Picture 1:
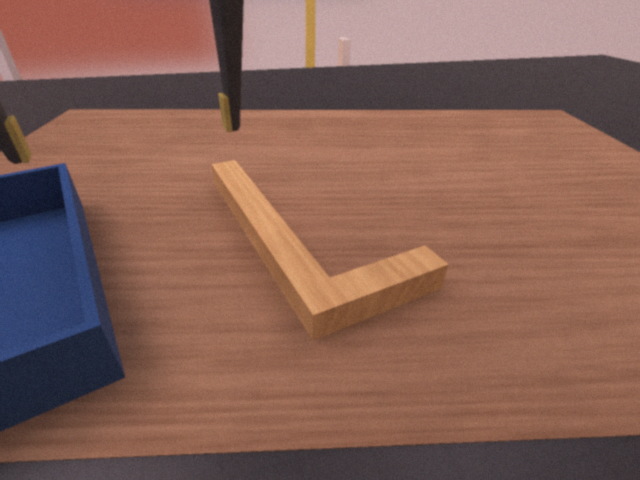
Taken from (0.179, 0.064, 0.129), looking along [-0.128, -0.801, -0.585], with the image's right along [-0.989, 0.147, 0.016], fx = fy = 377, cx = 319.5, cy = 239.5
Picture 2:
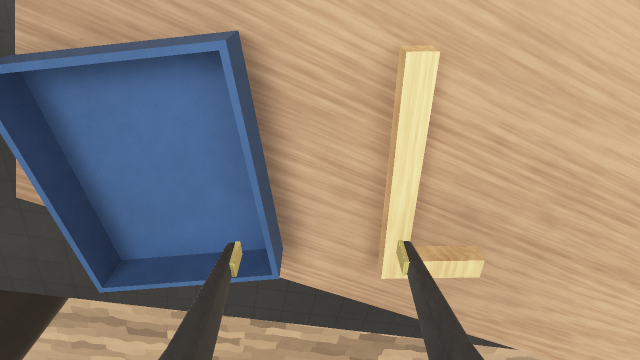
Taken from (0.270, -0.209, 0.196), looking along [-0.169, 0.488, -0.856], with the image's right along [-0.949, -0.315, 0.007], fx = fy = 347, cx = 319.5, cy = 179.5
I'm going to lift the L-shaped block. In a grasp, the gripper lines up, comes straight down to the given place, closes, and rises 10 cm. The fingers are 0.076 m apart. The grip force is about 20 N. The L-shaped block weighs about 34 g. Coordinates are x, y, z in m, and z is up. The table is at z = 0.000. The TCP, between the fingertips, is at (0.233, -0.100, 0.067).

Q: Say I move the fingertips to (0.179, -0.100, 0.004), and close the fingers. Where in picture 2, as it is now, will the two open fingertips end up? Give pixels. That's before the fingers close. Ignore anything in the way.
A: (339, 201) and (452, 200)

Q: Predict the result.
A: It's held firmly, and lifts cleanly.

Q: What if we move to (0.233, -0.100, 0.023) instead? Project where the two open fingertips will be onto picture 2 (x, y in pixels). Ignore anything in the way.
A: (255, 196) and (382, 195)

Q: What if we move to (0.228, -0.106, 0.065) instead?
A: (254, 237) and (410, 236)

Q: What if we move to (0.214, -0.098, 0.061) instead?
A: (279, 250) and (427, 249)

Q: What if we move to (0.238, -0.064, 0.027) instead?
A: (234, 242) and (353, 241)

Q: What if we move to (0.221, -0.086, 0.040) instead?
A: (265, 237) and (396, 236)

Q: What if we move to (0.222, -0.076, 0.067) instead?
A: (252, 284) and (396, 282)

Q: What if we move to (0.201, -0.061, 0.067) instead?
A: (283, 310) and (419, 309)
